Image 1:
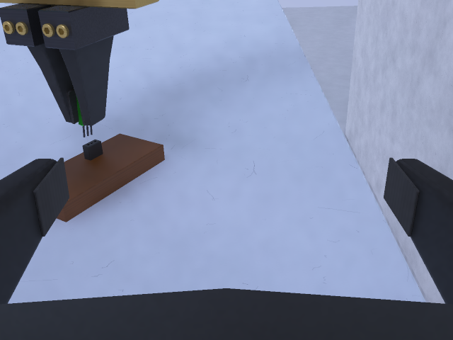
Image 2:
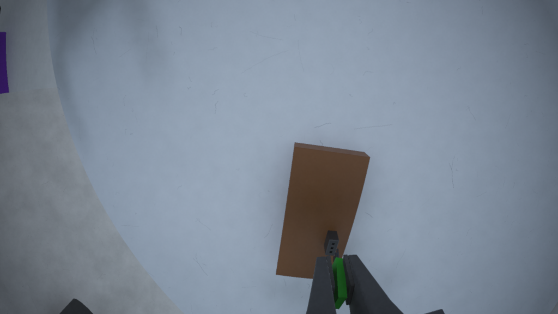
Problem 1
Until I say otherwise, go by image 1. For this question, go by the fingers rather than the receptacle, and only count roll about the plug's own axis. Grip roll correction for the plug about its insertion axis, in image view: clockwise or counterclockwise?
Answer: counterclockwise
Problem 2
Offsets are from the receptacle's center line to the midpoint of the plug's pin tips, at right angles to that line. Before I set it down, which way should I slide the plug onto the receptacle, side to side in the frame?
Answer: Right
